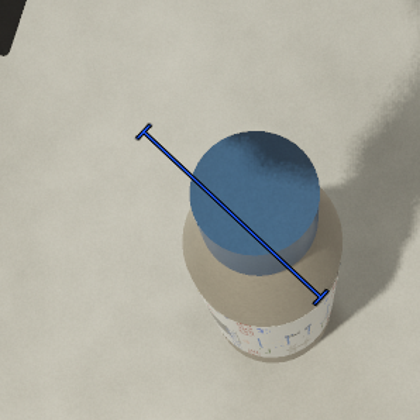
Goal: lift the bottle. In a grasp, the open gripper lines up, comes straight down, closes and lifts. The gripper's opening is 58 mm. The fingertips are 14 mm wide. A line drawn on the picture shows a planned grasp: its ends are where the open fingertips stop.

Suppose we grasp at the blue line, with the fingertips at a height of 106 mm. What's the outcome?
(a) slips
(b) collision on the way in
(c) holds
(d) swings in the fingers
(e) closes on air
c
